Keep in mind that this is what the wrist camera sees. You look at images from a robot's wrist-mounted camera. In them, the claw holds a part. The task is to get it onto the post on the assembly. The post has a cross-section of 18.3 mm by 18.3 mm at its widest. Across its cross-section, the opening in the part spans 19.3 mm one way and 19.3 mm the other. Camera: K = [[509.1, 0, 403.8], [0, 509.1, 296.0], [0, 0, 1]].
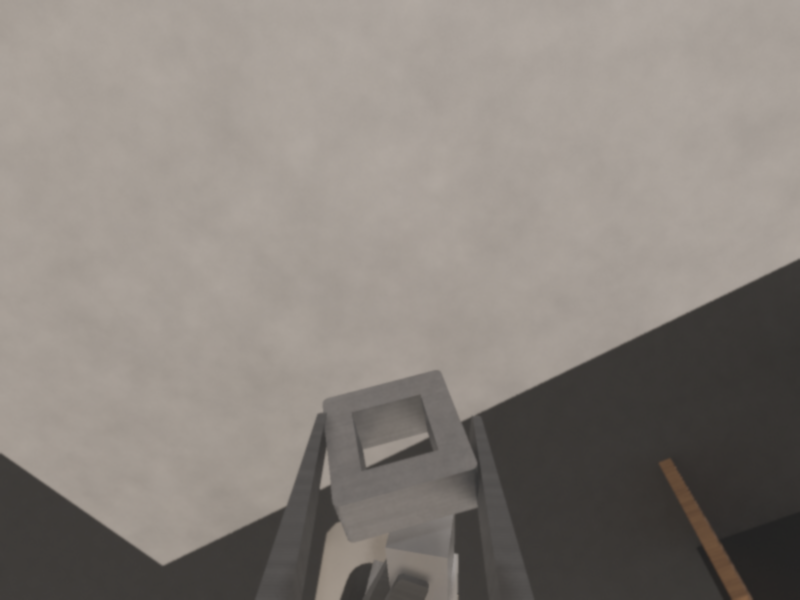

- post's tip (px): [421, 523]
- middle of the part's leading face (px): [402, 468]
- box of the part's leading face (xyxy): [334, 406, 483, 545]
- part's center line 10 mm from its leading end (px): [396, 445]
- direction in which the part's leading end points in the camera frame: [0.15, 0.80, 0.58]
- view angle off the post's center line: 32.2°
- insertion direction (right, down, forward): [0.04, 0.83, 0.55]
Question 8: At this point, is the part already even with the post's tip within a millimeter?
no
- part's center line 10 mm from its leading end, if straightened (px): [400, 443]
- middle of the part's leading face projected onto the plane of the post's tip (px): [406, 525]
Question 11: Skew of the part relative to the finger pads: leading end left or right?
right
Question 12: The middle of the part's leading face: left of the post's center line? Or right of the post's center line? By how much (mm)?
4.6 mm left
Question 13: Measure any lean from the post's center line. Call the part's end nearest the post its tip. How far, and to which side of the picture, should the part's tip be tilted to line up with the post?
6.0° to the left
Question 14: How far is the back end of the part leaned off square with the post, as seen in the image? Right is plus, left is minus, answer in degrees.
-6.0°
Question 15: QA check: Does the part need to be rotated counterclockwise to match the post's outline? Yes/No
No
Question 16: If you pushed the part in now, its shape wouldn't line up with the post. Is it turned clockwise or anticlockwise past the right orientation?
It's turned anticlockwise past it.
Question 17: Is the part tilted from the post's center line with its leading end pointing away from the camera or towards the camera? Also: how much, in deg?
2.0° away
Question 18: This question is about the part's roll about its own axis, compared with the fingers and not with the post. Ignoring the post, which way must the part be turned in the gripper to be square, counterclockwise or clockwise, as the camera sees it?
It must be turned clockwise in the gripper.
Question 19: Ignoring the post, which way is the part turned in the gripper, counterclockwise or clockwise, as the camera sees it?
It's turned counterclockwise in the gripper.
